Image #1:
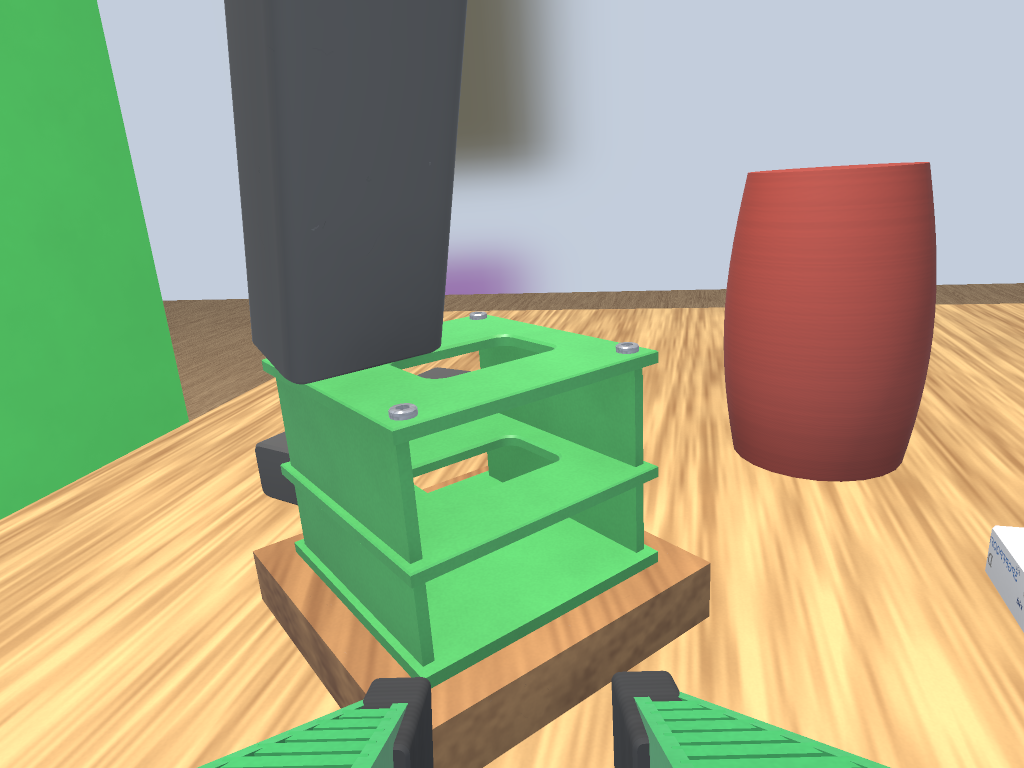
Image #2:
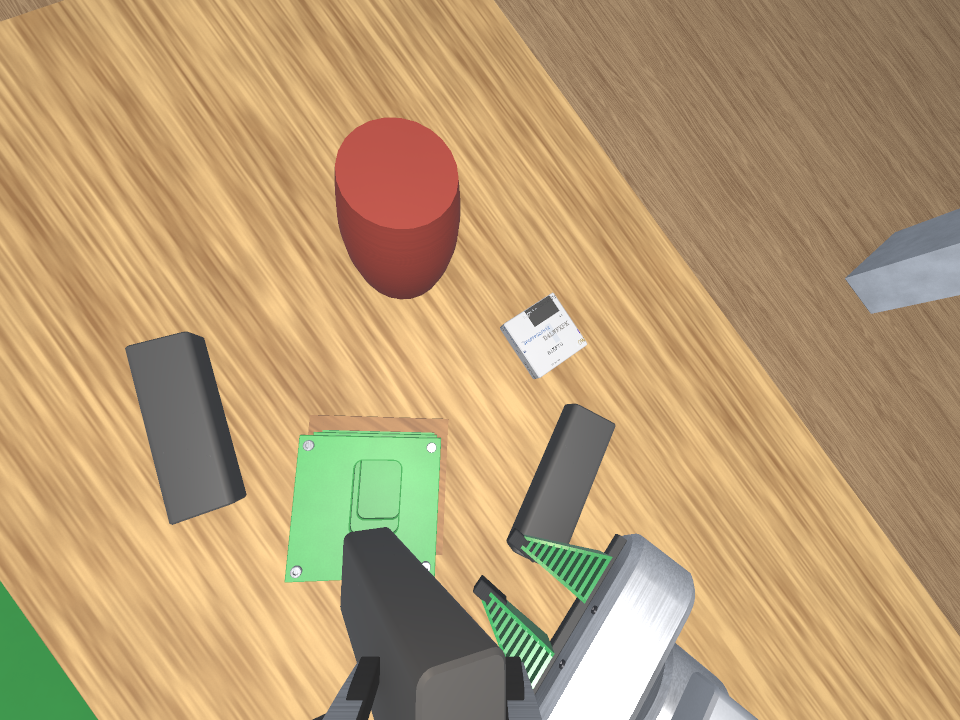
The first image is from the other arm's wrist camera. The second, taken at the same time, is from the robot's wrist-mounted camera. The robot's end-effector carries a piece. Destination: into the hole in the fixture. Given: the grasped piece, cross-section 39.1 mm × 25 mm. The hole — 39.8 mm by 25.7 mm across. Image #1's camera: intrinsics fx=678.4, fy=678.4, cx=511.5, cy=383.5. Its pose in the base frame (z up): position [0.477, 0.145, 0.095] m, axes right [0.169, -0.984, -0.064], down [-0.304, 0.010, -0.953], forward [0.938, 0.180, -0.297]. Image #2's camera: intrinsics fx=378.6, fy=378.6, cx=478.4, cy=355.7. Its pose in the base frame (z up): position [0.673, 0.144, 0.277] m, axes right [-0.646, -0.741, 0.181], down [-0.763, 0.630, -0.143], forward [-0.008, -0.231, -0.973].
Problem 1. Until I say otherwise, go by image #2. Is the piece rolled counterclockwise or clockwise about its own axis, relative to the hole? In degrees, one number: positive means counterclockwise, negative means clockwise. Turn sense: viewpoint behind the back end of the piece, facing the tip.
1.9
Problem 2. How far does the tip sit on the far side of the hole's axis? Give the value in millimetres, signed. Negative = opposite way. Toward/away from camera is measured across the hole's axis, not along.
33.0
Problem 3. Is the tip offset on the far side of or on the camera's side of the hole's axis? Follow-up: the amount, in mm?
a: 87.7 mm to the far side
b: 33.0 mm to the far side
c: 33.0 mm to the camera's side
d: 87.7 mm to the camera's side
b
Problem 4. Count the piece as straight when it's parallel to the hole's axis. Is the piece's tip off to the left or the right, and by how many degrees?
The left, 16.4°
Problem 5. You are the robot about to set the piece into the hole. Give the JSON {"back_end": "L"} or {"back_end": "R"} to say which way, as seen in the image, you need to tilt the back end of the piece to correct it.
{"back_end": "L"}
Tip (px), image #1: (349, 346)
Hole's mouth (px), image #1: (473, 354)
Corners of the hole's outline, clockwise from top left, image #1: (384, 361), (504, 333), (561, 346), (434, 380)
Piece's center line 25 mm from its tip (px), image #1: (349, 245)
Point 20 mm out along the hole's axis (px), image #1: (467, 279)
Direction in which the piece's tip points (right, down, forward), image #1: [-0.12, 0.85, 0.51]
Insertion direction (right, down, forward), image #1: [0.06, 0.95, 0.30]
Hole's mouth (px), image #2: (376, 497)
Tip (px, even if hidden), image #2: (366, 568)
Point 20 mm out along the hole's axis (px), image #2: (372, 506)
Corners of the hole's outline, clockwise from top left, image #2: (355, 460), (401, 461), (397, 534), (349, 535)
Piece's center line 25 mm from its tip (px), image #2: (377, 587)
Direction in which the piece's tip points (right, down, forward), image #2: [-0.46, 0.13, 0.88]
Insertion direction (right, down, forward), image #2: [-0.18, 0.14, 0.97]
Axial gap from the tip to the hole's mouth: 8.7 mm
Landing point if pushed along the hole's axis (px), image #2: (368, 561)
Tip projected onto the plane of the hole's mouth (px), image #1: (354, 381)
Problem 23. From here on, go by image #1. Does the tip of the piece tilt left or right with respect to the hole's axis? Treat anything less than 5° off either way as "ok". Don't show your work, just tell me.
Left
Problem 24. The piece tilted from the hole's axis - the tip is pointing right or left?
Left
